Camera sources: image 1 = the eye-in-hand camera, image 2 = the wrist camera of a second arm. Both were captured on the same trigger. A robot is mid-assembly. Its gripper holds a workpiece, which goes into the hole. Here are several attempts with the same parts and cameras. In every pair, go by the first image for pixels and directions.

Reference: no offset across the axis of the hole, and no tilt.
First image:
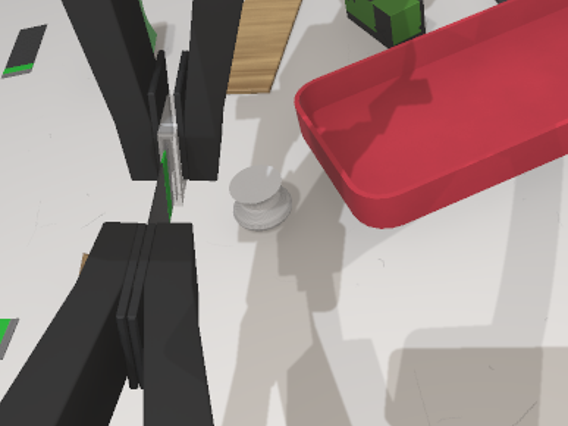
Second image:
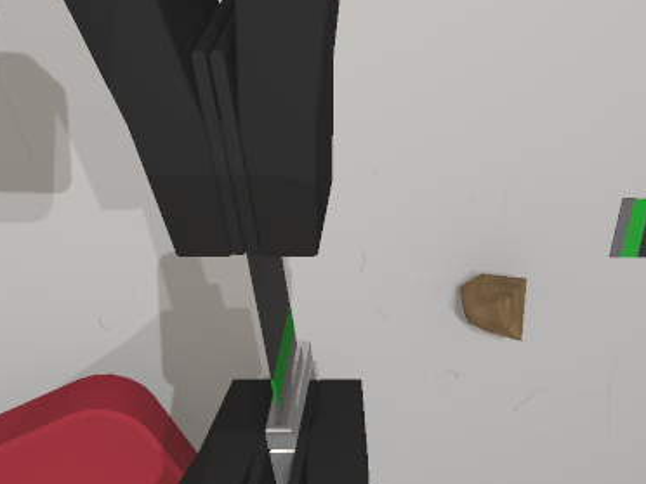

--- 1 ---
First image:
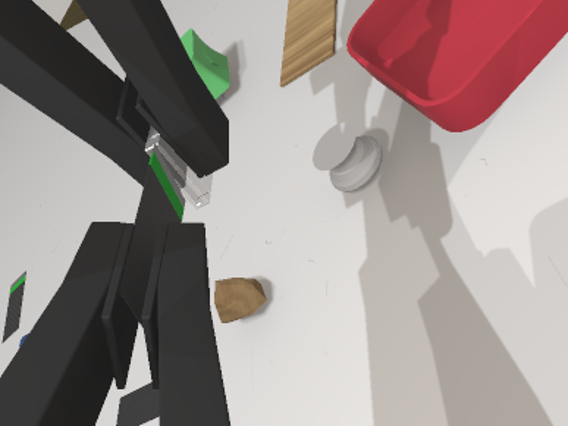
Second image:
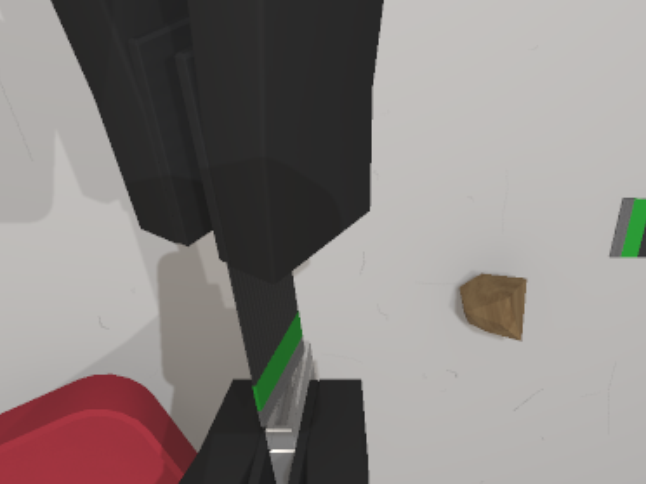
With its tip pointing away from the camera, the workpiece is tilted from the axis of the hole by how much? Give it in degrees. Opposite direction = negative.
0
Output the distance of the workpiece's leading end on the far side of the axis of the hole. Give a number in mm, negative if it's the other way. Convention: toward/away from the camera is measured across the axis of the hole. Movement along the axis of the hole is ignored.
-2.4
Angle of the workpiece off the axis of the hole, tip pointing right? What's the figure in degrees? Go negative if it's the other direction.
0
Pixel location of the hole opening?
(177, 178)
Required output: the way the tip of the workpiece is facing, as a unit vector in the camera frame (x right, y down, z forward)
[0.01, -0.62, 0.79]

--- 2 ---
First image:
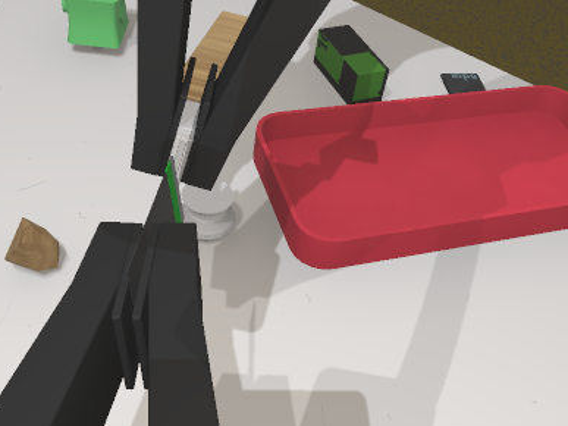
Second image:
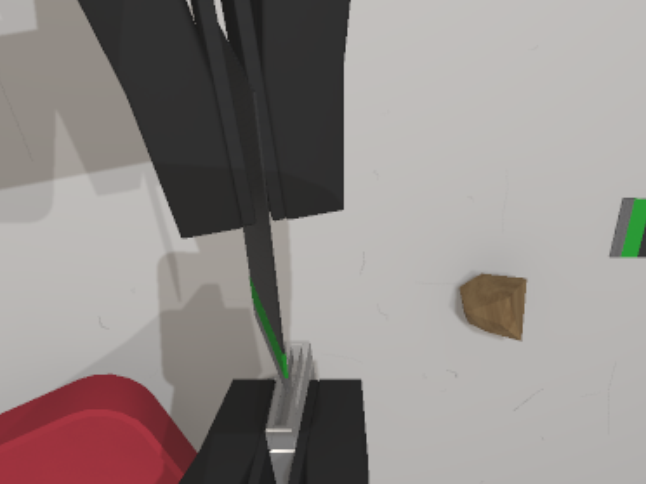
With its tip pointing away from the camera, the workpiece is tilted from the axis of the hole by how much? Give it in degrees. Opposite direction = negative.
5
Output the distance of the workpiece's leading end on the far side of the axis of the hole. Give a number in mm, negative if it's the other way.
-0.6
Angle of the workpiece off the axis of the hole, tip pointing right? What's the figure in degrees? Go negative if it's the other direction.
4
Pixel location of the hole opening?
(174, 172)
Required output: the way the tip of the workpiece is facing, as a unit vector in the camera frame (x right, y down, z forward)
[0.05, -0.51, 0.86]

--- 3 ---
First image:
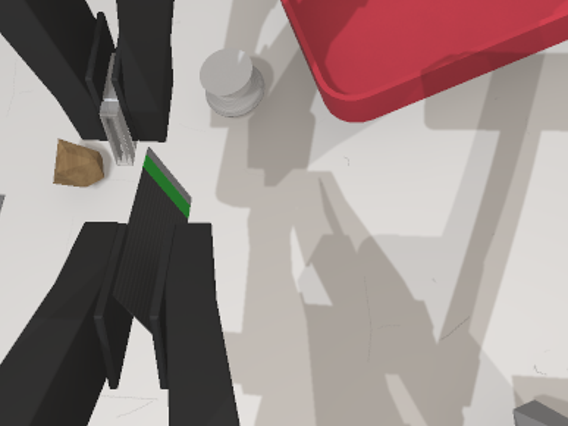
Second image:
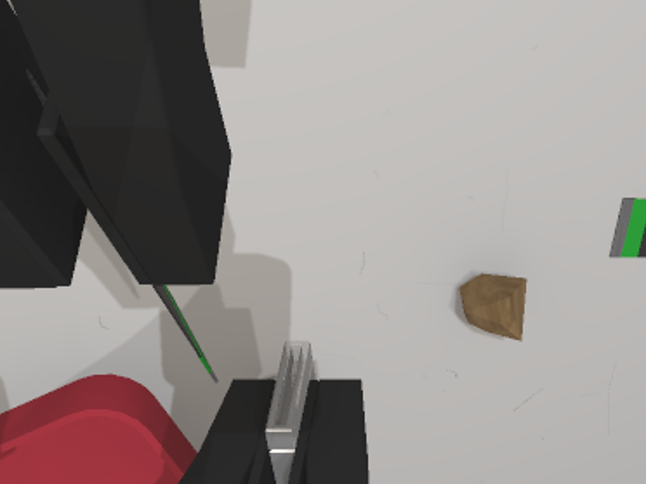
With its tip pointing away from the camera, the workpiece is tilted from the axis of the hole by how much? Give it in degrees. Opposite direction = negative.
21
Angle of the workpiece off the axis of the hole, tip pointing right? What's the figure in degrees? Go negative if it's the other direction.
3
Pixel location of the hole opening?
(116, 142)
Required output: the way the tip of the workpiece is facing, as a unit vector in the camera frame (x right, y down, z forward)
[0.01, -0.62, 0.79]
